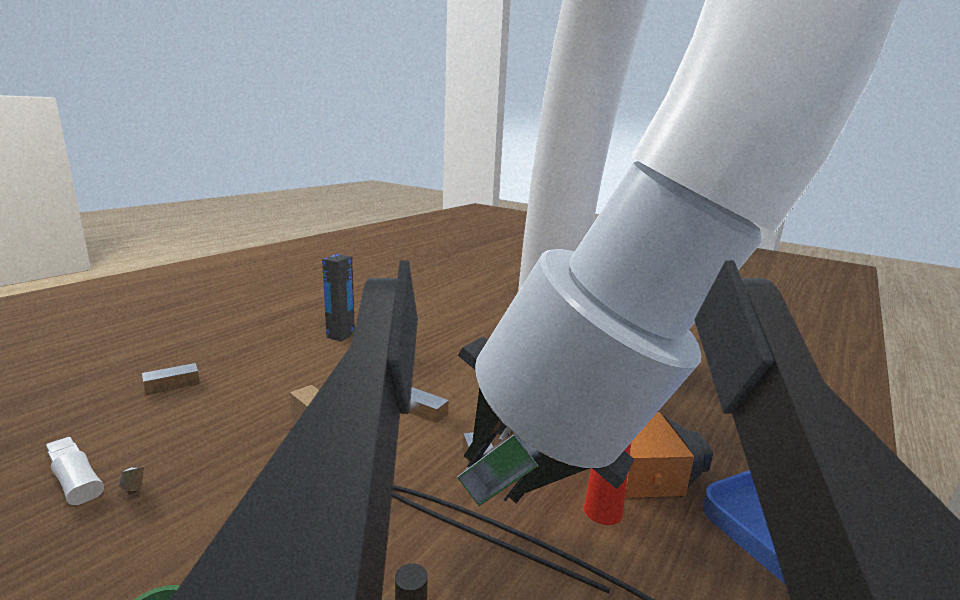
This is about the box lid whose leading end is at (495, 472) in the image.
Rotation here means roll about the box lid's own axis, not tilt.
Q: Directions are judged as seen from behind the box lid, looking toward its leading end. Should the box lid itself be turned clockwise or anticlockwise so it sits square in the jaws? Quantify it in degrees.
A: 14.0° clockwise
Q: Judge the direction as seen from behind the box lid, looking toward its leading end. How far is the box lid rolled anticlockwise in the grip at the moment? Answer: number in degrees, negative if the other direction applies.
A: +14.0
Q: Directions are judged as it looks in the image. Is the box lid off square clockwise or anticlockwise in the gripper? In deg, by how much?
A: 14.0° clockwise
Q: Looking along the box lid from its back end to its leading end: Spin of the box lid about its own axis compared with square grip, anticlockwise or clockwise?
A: Anticlockwise
